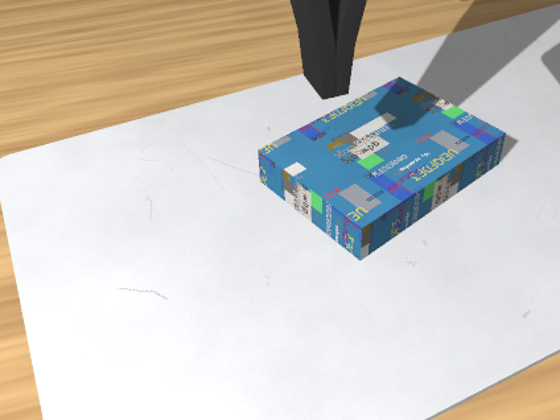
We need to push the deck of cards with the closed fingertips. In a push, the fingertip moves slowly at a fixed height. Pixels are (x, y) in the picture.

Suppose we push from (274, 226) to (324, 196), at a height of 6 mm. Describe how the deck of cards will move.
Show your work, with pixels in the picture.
In the picture, it goes mostly right.
The center of mass is at (382, 157). Projected to the push's height, it's at (381, 162).
The push's line passes through the center of mass.
Pushing right, through the center of mass, slides it with almost no turn.
Answer: It slides along with almost no turn.
